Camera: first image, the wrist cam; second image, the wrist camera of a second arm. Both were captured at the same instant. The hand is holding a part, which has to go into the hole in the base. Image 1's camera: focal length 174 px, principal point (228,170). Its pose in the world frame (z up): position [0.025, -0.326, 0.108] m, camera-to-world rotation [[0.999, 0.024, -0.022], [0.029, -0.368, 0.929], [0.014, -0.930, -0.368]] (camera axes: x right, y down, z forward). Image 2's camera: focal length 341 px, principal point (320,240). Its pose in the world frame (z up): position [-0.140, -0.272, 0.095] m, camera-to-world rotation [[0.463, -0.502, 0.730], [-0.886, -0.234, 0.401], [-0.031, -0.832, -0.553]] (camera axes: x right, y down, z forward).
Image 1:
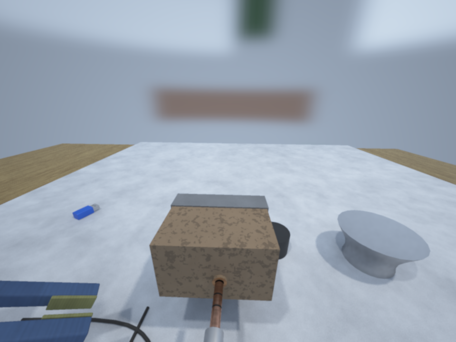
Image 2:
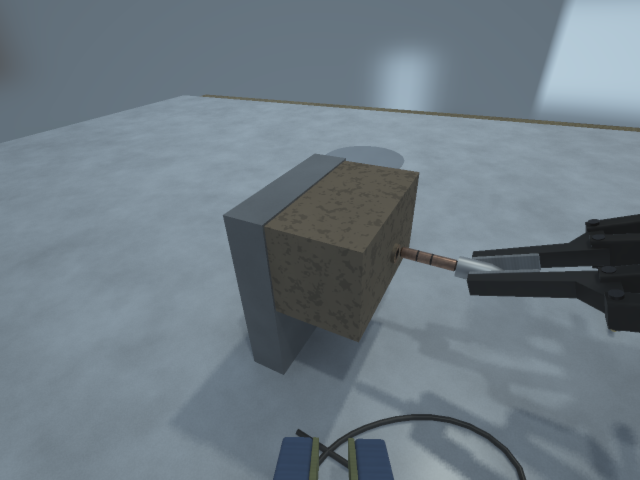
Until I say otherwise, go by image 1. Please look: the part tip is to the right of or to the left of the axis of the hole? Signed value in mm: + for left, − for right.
0.1
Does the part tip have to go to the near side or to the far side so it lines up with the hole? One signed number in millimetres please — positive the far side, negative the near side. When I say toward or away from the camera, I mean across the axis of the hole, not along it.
2.1
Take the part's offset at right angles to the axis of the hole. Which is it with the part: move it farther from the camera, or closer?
Move it farther from the camera, 2.1 mm.
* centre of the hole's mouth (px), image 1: (219,282)
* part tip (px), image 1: (219,283)
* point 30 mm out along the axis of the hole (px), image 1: (215,331)
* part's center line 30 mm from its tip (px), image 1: (214,332)
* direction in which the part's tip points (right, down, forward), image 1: [0.05, -0.36, 0.93]
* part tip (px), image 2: (401,251)
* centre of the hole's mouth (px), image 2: (397,253)
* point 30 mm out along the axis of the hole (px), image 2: (452,268)
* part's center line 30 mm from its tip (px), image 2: (457,266)
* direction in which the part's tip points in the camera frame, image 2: [-0.88, -0.24, 0.42]
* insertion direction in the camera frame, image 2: [-0.89, -0.23, 0.40]
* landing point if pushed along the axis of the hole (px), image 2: (397,250)
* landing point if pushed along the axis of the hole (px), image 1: (219,280)
